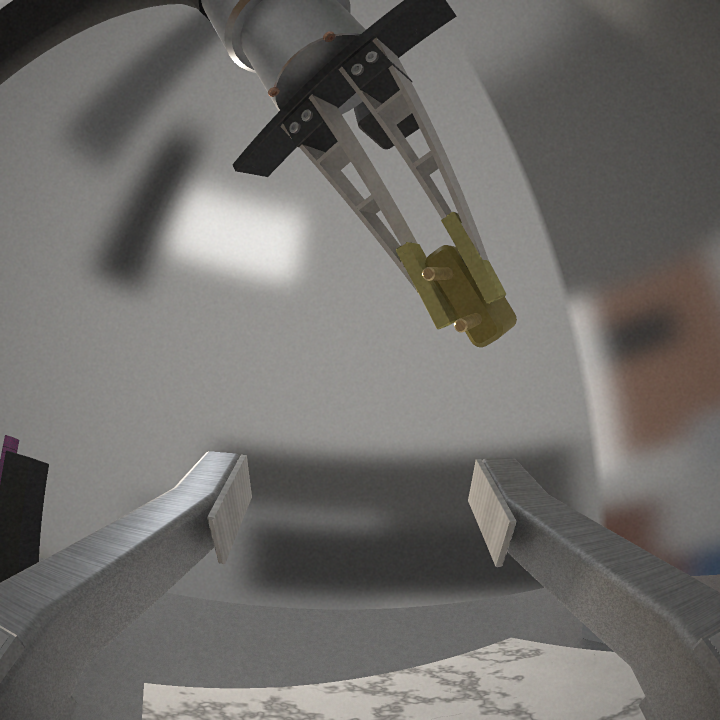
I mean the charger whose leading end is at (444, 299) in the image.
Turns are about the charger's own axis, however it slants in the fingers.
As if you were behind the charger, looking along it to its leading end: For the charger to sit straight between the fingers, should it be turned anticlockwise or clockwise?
Anticlockwise

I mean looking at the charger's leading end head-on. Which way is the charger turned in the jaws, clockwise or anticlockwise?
Anticlockwise

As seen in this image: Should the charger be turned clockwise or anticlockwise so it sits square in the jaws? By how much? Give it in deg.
Clockwise, 5°

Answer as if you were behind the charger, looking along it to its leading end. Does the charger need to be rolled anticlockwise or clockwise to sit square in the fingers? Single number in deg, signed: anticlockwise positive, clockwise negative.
5
